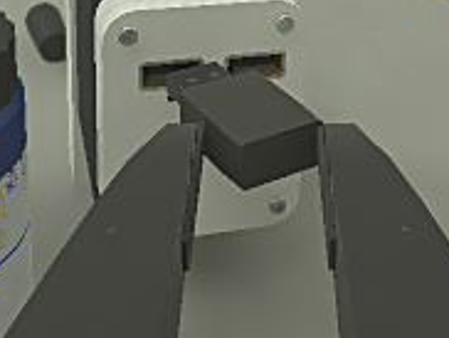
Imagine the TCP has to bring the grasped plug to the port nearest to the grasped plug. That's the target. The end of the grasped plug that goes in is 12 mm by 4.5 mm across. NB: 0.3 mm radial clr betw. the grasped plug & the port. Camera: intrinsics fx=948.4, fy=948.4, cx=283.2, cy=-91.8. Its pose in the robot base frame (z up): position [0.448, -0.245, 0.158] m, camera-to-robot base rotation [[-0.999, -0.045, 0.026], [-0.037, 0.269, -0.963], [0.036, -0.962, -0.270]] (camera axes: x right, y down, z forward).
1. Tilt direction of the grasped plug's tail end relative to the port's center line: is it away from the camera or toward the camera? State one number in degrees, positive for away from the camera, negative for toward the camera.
+7
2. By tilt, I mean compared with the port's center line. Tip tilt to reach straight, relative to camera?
7° away from the camera.
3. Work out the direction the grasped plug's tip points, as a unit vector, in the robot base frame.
[0.57, -0.82, 0.01]
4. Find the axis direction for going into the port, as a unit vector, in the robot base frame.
[0.32, -0.95, 0.00]
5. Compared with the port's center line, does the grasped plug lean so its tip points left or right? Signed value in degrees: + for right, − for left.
-15
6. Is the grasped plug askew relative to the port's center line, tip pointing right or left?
left
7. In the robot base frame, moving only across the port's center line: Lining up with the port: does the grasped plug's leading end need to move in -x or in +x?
+x
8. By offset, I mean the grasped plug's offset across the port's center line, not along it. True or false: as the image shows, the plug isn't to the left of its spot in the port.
True
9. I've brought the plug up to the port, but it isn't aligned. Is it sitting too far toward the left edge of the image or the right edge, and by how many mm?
The right edge, 3.7 mm
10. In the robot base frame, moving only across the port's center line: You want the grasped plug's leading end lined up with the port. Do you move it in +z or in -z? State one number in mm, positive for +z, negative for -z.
-1.5
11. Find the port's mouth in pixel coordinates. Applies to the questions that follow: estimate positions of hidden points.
[171, 74]
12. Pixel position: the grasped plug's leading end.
[191, 76]
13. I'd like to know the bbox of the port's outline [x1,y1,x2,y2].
[142, 61, 200, 88]
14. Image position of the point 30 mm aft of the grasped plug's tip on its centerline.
[264, 139]
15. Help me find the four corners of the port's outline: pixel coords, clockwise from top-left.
[142, 66], [200, 61], [200, 82], [142, 88]
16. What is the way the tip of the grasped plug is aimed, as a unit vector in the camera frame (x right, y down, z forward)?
[-0.54, -0.25, 0.80]
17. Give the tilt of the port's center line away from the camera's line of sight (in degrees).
27°
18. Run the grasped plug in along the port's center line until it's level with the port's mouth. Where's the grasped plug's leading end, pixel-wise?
[186, 66]
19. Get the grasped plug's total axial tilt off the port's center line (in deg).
16°
